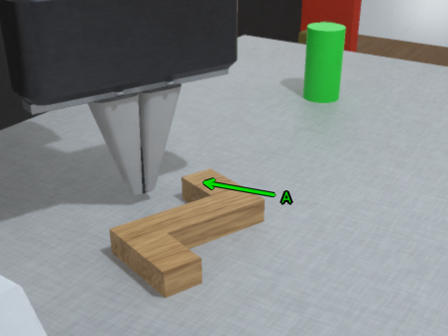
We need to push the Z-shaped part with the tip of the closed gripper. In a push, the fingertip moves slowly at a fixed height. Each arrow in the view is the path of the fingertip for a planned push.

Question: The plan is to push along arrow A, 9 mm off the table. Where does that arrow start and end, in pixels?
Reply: From [273, 194] to [205, 182]

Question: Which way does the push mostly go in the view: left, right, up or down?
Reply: left

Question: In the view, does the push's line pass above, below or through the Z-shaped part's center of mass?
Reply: Above it

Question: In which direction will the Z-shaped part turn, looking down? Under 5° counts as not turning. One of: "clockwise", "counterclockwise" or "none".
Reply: counterclockwise
